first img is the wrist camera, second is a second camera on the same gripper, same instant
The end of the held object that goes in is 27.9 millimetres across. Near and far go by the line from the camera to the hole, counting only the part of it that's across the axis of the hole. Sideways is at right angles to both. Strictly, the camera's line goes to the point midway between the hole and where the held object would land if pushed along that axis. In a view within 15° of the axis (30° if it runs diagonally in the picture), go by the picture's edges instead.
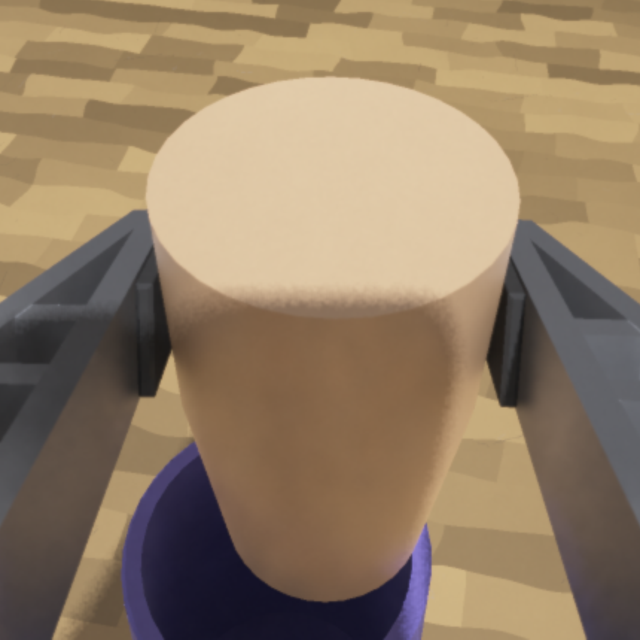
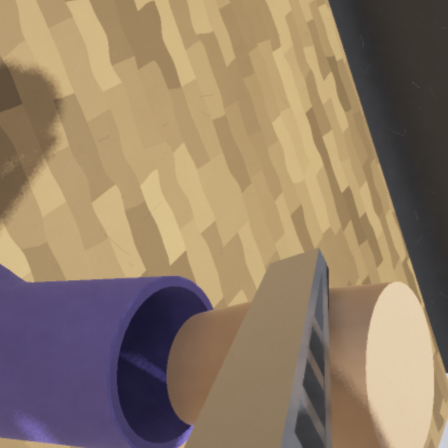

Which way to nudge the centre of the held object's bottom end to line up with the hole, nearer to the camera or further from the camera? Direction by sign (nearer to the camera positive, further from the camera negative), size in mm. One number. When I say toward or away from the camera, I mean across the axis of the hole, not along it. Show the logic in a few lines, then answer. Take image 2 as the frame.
Image 2: tip at (201, 367), hole at (171, 361)
Image 1: tip at (324, 502), hole at (277, 545)
Let g be the gap along the axis, d the offset away from image 2's camera, and s the offset downward in image 2
s ≈ 0.9 mm
In image 2 it looks 6.3 mm out along the axis: 0.74 g + 0.67 d = 6.3
In image 1 it looks 5.2 mm across the axis (right is positive): 0.81 d + 0.59 s = 5.2
Solving: g = 3.3 mm, d = 5.8 mm
Answer: +5.8
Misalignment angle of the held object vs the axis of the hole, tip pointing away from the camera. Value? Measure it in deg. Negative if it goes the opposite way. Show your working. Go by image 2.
If it were straight, the held object would be seen about 50° from end-on
It's seen about 51° from end-on
Its rear end leans 51 - 50 = 1° further from the camera, so its tip points nearer to the camera
Answer: -1
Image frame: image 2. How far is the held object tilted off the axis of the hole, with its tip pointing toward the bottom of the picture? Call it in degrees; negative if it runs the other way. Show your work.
Tip at (201, 367)
30 mm back along its center line: (329, 368)
If it were straight, that would be at (328, 371)
The difference has a component of 2.9 px toward the top of the picture
At about 5.94 px/mm, that's 2.9 / 5.94 = 0.5 mm
Its rear end leans asin(0.5 / 30) = 1° that way, so its tip points toward the bottom of the picture
Answer: +1
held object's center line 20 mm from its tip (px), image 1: (328, 381)
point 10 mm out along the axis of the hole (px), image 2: (210, 362)
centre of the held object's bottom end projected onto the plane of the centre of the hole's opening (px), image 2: (189, 366)
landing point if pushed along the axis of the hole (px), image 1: (324, 519)
